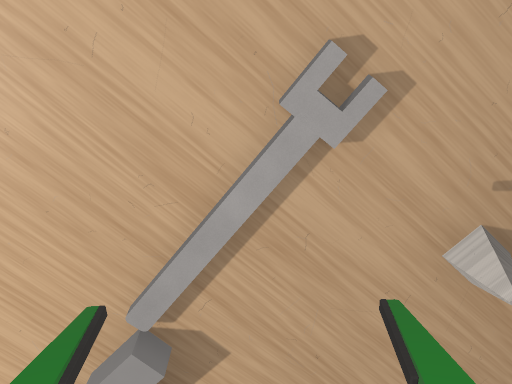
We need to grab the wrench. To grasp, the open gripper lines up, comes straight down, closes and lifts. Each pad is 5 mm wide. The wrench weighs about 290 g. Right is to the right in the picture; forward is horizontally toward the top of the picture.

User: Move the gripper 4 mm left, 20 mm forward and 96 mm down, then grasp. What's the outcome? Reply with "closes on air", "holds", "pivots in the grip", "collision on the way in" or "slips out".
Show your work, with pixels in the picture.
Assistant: Open fingertips: (152, 165) and (331, 159)
Their height above the table: 5 mm
Way in: clear.
The fingers overlap it by 4 mm from their tips.
Width at the pads: 22 mm
Once gripped, the pads press on it about 30° from head-on.
Weight: about 290 g
Center of mass: (243, 197), 28 mm horizontally from the middle of where it's gripped
That's more twist than the pads can resist.
Answer: pivots in the grip
